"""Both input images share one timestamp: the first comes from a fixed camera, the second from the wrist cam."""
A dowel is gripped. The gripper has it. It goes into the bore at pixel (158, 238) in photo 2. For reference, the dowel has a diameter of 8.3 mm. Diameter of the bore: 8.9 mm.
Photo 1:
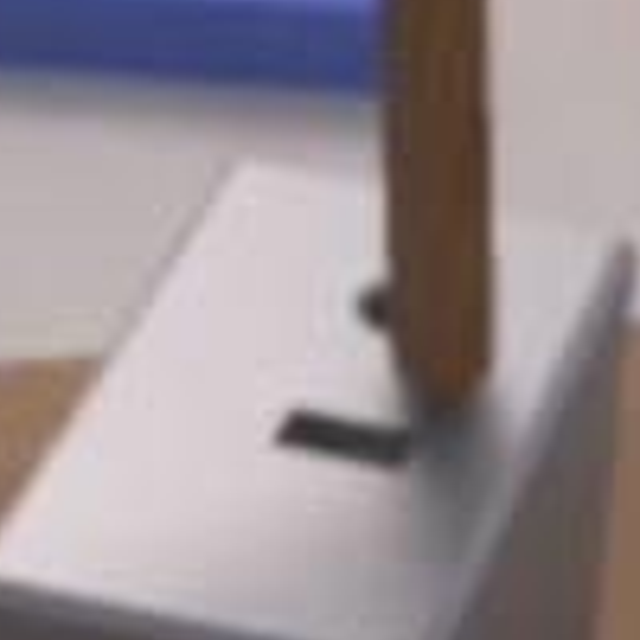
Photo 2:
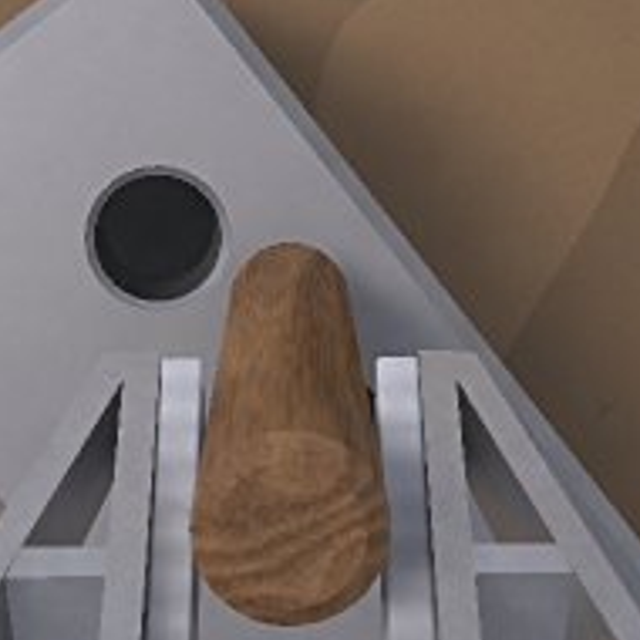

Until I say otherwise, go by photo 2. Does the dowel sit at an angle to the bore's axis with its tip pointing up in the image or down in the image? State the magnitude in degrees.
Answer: 4.4 deg up
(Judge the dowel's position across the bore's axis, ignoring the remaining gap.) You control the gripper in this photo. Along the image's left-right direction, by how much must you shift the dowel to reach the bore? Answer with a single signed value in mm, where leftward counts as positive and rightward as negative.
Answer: +9.1 mm
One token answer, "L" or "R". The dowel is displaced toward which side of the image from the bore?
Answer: R
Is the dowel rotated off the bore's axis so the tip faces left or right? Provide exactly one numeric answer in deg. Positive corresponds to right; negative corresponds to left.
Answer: 3.1
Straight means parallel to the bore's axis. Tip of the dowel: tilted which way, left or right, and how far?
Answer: 3.1° to the right
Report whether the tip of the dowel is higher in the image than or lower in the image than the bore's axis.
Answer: Lower
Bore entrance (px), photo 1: (417, 307)
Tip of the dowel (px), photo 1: (443, 372)
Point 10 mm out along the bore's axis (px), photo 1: (425, 198)
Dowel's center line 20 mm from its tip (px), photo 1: (436, 147)
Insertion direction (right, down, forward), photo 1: [-0.08, 0.85, 0.52]
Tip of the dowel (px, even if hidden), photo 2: (289, 299)
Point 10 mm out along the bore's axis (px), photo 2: (157, 245)
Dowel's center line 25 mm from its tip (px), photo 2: (289, 362)
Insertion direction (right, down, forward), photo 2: [-0.09, -0.07, 0.99]
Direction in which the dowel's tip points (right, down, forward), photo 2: [-0.04, -0.15, 0.99]
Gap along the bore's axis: 0.4 mm
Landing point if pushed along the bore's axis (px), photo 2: (289, 299)
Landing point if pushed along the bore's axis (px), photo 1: (442, 377)
